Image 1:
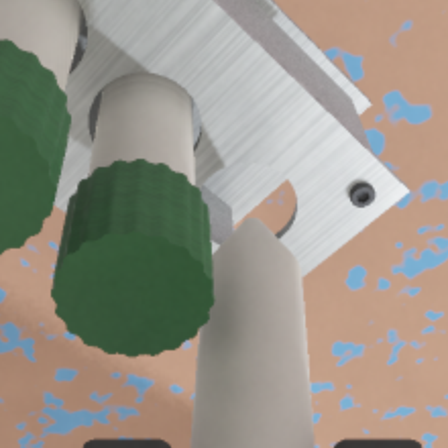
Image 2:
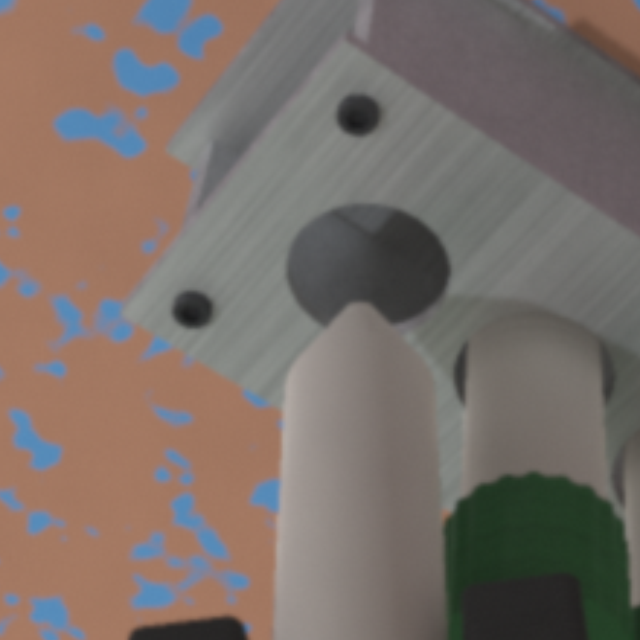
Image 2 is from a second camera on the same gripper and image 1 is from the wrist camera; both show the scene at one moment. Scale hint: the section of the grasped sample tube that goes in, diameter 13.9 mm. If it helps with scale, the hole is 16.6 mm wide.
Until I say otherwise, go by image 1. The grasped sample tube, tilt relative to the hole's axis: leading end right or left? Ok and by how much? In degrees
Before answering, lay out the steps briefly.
Leading end at (252, 226)
30 mm back along its center line: (252, 365)
If it were straight, that would be at (270, 362)
The difference has a component of 18.0 px left
At about 8.05 px/mm, that's 18.0 / 8.05 = 2.2 mm
Its tail end leans asin(2.2 / 30) = 4° that way, so its leading end points right
Answer: Right, 4°
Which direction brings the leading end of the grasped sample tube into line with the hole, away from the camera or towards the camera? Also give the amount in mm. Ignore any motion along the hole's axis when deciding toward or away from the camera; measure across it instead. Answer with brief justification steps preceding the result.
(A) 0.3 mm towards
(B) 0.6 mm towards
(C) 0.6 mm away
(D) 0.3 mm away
Image 1: leading end at (252, 226), hole at (246, 208)
Image 2: leading end at (360, 316), hole at (368, 272)
Let g be the gap along the axis, d the offset away from image 1's camera, and s the offset to the right in image 1
s ≈ 0.6 mm
In image 1 it looks 2.9 mm out along the axis: 0.54 g + 0.84 d = 2.9
In image 2 it looks 4.3 mm out along the axis: 0.57 g - 0.77 d + 0.29 s = 4.3
Solving: g = 6.4 mm, d = -0.6 mm
Answer: C
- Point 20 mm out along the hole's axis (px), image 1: (256, 285)
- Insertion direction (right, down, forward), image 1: [-0.07, -0.64, 0.77]
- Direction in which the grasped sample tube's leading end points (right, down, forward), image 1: [0.00, -0.65, 0.76]
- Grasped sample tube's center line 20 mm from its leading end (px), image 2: (360, 442)
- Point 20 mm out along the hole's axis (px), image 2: (354, 396)
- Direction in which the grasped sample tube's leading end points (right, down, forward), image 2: [0.00, -0.54, 0.84]
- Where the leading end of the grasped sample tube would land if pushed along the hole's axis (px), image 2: (364, 279)
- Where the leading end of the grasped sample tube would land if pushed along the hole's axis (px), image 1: (249, 204)
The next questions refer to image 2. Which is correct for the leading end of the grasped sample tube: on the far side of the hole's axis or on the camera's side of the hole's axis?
Far side
